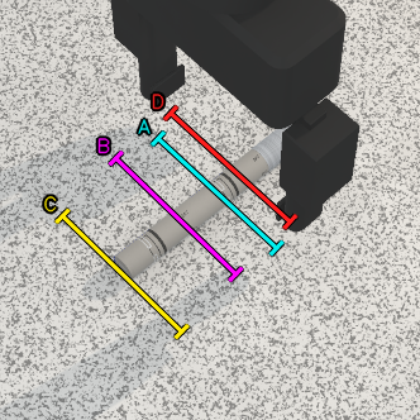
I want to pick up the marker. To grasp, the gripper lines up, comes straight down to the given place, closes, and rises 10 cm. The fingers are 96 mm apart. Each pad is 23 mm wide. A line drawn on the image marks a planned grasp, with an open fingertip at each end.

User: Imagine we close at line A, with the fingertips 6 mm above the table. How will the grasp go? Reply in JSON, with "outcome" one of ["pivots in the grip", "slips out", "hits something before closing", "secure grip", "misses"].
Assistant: {"outcome": "secure grip"}
